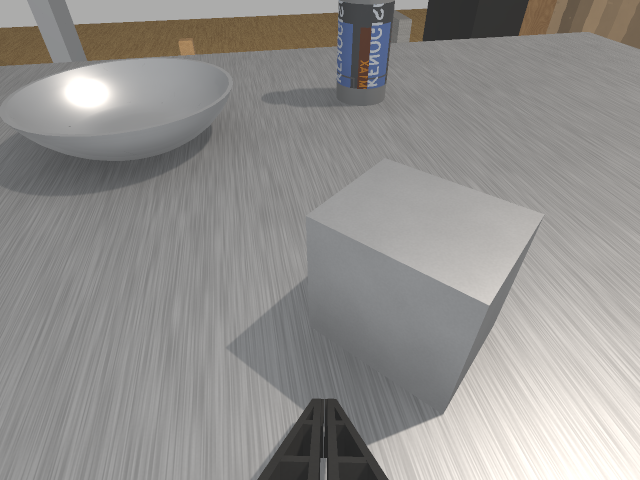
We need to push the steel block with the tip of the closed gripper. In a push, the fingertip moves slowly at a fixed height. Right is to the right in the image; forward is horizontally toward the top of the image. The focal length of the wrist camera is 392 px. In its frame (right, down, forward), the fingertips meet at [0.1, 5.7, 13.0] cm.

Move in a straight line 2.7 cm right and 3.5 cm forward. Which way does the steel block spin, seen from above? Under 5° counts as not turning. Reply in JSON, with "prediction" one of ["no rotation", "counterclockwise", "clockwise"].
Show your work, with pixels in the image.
The push goes from [324, 412] to [391, 326].
In the image, it goes mostly up.
The center of mass is at [412, 277]. Projected to the push's height, it's at [404, 312].
The push's line passes through the center of mass.
Pushing up, through the center of mass, slides it with almost no turn.
Answer: {"prediction": "no rotation"}
